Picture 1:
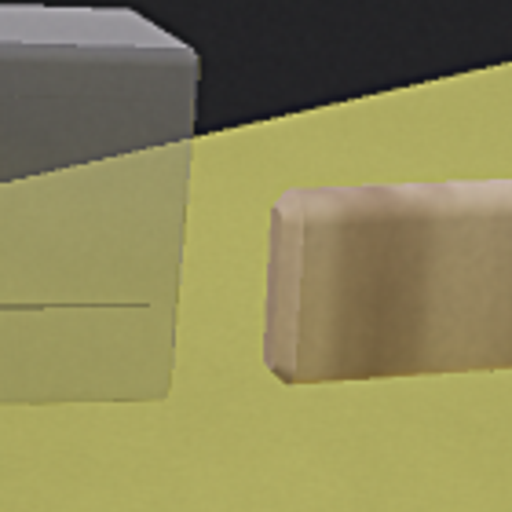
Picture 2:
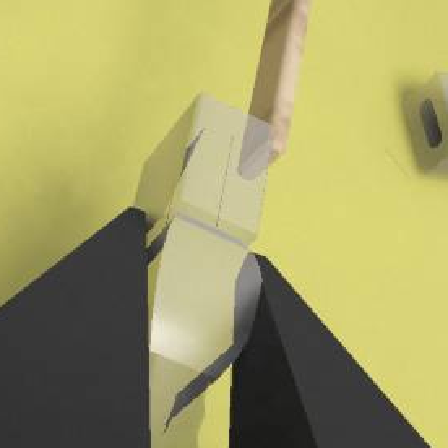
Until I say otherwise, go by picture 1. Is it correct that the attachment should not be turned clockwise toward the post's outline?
No
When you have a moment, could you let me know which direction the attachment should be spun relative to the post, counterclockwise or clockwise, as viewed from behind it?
Clockwise
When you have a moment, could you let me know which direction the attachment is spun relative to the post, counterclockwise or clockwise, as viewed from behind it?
Counterclockwise
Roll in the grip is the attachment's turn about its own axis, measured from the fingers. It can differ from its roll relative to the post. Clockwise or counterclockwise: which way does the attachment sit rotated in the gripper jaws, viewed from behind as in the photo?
Clockwise
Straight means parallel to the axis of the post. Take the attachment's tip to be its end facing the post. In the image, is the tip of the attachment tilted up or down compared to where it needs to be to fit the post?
down
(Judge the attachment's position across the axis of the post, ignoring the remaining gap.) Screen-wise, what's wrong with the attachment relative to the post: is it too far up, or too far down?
It's too far up on the screen.
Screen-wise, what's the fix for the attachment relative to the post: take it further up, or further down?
Take it further down on the screen.
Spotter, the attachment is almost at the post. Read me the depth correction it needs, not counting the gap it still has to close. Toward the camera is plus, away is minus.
+9 mm
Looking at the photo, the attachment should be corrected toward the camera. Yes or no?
Yes
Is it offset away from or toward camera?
Away
